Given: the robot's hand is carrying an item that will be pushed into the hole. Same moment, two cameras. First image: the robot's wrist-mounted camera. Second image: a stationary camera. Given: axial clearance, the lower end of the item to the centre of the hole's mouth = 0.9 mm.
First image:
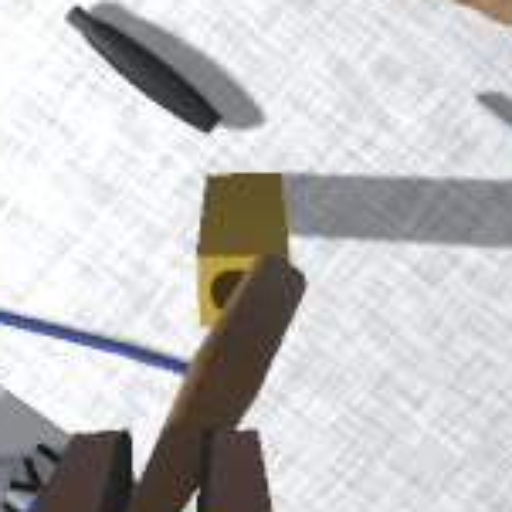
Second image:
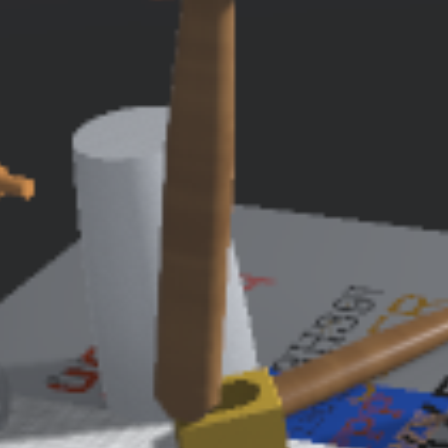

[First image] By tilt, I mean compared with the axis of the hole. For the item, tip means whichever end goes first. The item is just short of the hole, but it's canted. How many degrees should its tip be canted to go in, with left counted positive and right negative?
+11.4°

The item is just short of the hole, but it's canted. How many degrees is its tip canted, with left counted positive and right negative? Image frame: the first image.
-11.4°
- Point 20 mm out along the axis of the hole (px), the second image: [209, 310]
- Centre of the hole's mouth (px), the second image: [223, 396]
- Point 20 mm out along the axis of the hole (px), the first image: [243, 325]
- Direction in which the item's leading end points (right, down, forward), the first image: [0.23, -0.26, 0.94]

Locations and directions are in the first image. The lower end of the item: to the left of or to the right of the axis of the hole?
Right

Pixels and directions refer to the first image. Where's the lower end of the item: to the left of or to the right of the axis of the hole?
Right

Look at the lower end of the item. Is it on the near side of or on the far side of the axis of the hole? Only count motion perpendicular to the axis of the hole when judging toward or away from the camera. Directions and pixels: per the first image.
Near side
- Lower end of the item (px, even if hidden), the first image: [281, 272]

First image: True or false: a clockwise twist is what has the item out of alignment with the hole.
True

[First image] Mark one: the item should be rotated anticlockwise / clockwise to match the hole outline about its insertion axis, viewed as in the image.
anticlockwise
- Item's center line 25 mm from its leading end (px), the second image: [191, 300]
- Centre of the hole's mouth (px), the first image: [243, 291]

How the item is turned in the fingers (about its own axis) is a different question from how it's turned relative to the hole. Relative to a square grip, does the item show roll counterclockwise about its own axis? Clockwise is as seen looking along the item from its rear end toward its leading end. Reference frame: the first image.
No
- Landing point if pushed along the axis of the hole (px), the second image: [186, 417]
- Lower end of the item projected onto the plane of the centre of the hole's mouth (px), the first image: [281, 271]
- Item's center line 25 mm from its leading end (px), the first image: [259, 312]
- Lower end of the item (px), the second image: [185, 414]
